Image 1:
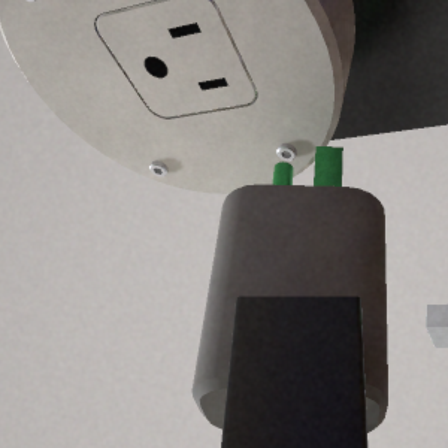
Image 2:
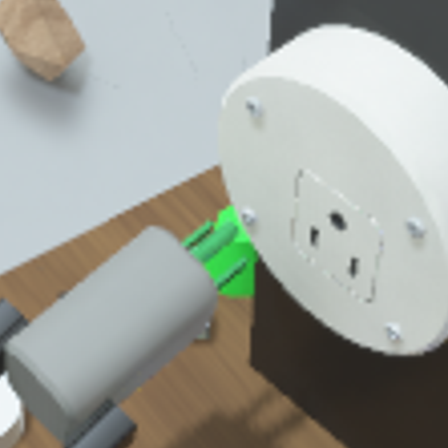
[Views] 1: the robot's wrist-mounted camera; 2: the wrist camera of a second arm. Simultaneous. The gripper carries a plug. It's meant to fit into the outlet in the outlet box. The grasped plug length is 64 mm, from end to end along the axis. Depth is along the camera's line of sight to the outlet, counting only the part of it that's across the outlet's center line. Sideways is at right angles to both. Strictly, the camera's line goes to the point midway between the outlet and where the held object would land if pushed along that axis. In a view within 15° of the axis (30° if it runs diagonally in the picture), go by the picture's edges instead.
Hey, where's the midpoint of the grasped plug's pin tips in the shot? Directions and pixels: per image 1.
(308, 168)
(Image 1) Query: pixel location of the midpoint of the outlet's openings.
(178, 62)
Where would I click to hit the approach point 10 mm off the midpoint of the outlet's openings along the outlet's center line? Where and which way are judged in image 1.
(165, 94)
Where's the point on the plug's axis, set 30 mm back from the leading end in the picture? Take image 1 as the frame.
(301, 268)
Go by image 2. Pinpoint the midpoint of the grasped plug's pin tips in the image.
(230, 236)
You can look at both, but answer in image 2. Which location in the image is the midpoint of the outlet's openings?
(335, 237)
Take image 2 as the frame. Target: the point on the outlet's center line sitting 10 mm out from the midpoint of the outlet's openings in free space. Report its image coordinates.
(305, 260)
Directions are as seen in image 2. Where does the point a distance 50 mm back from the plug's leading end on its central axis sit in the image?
(81, 361)
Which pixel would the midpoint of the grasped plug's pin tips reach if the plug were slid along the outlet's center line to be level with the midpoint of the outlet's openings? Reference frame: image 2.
(244, 226)
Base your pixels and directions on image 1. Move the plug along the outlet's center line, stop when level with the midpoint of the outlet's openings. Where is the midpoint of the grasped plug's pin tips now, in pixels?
(311, 153)
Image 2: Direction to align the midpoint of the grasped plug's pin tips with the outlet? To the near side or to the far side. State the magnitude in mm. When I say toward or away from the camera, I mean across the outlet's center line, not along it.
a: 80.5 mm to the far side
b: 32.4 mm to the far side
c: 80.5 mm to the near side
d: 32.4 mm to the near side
d
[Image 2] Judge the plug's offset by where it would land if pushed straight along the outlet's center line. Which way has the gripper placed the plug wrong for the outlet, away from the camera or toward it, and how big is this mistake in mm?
Away from the camera, 32.4 mm.
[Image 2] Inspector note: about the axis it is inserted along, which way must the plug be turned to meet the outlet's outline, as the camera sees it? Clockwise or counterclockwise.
counterclockwise
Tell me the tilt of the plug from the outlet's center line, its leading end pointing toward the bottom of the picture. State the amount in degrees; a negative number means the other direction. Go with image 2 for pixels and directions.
-4
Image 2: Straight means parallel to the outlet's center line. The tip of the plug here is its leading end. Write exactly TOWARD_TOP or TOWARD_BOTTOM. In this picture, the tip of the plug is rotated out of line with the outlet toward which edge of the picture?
TOWARD_TOP
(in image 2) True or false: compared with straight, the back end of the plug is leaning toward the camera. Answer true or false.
false
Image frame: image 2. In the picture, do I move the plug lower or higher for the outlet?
Move it lower in the picture.
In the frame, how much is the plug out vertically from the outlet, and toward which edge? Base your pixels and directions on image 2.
15.3 mm, toward the top edge
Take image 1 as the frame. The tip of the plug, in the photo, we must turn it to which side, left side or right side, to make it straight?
right
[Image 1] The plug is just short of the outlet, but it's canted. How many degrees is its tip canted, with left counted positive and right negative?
+6°
